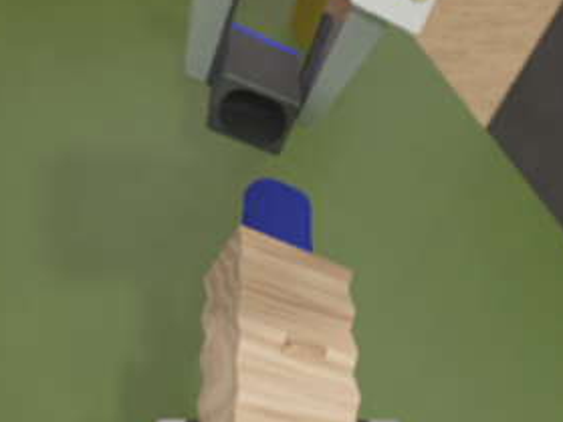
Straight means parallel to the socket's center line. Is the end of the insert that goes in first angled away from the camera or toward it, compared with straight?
toward
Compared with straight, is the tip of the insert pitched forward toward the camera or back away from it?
The tip is pitched forward toward the camera.
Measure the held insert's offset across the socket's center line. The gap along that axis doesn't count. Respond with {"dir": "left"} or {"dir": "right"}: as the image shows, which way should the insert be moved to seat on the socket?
{"dir": "left"}
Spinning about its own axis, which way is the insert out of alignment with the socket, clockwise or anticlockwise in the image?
It's out clockwise.
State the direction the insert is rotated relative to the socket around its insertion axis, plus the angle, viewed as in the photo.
clockwise, 6°
